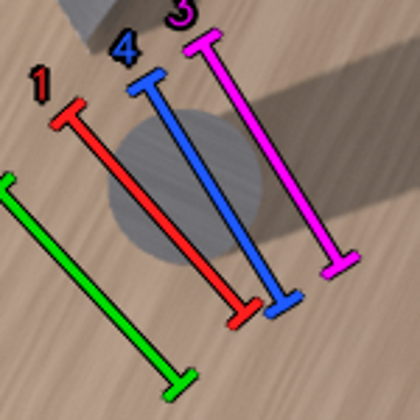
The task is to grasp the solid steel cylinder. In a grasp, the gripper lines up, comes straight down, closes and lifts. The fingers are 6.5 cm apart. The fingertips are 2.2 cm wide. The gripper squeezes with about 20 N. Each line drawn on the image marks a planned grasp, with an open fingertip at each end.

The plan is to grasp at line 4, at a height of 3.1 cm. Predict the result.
It's held firmly, and lifts cleanly.
